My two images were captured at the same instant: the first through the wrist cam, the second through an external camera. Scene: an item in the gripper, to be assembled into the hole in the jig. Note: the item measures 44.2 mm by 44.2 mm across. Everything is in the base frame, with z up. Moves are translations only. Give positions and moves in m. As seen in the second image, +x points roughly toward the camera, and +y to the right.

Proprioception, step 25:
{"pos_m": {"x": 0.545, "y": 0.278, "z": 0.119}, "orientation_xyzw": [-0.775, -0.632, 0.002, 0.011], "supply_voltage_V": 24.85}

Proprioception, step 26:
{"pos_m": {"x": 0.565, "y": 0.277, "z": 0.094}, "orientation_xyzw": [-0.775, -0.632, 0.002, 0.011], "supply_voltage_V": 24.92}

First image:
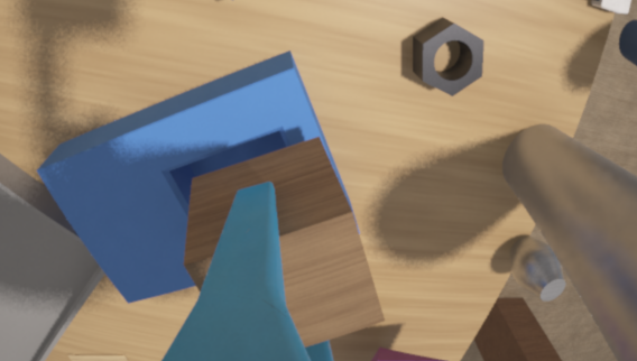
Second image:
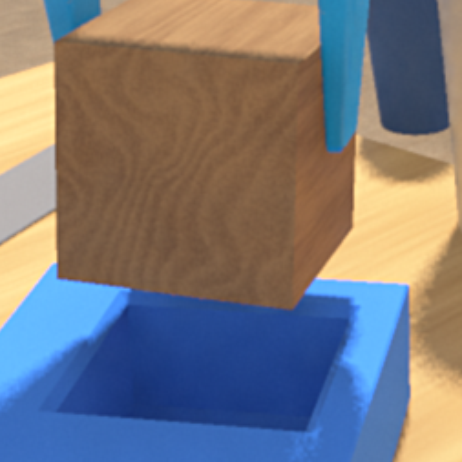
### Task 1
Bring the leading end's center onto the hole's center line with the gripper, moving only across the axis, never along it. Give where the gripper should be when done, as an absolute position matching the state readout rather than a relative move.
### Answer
{"x": 0.578, "y": 0.277, "z": 0.094}
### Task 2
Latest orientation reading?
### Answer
[-0.775, -0.632, 0.002, 0.011]
